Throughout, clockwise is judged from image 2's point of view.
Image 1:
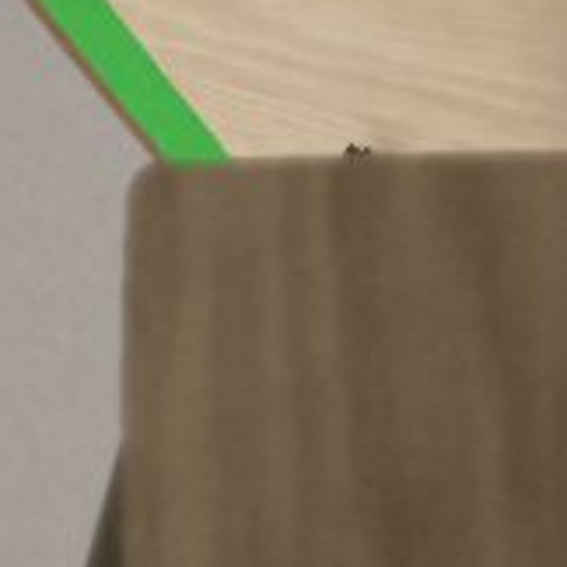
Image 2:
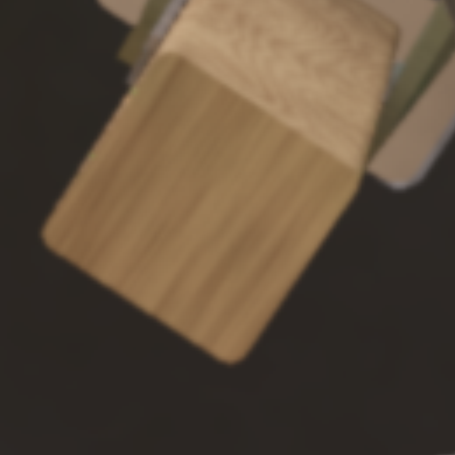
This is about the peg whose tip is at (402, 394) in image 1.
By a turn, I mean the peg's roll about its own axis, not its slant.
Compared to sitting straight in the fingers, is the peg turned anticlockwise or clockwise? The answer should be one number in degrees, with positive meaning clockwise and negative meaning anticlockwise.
2
